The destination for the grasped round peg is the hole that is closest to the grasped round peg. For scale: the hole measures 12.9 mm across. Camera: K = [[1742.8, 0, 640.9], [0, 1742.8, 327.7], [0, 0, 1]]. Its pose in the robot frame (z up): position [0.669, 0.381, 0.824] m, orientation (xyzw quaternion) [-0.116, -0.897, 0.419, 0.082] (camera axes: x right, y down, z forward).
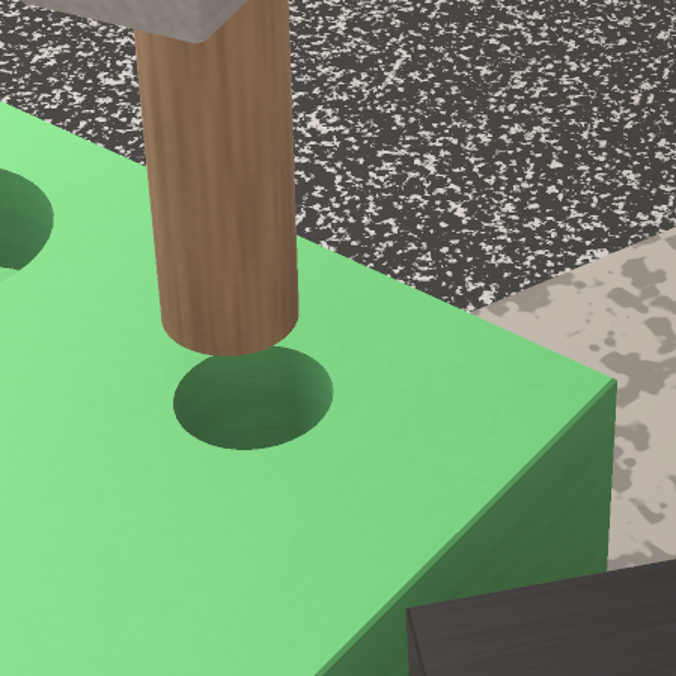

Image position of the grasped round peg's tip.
[230, 313]
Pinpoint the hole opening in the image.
[253, 395]
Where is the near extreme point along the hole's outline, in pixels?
[260, 448]
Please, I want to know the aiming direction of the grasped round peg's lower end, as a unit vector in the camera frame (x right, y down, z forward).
[-0.09, 0.78, 0.62]
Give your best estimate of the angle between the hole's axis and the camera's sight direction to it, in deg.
49°
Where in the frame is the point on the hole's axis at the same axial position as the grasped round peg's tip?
[247, 344]
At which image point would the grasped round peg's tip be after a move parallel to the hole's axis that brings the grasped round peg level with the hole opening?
[237, 364]
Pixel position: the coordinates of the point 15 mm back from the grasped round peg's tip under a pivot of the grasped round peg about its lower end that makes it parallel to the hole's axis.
[211, 160]
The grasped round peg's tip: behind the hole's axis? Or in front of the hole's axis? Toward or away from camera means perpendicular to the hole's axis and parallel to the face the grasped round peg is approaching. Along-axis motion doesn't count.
Behind
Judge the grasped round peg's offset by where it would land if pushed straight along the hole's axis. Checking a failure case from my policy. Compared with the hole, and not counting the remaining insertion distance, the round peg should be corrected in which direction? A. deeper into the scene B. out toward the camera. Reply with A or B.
B
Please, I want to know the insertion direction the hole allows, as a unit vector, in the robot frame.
[0.00, 0.00, -1.00]
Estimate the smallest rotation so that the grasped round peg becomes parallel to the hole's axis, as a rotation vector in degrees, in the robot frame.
[-1, 3, 0]
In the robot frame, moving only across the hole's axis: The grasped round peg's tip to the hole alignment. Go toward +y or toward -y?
+y
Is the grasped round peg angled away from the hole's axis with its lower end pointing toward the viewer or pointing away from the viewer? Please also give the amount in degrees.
Toward, 1°
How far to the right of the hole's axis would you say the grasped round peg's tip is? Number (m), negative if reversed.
-0.001
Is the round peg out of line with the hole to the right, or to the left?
left
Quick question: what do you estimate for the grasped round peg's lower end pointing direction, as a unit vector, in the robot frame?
[0.05, 0.01, -1.00]
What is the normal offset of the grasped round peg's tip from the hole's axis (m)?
0.004 m
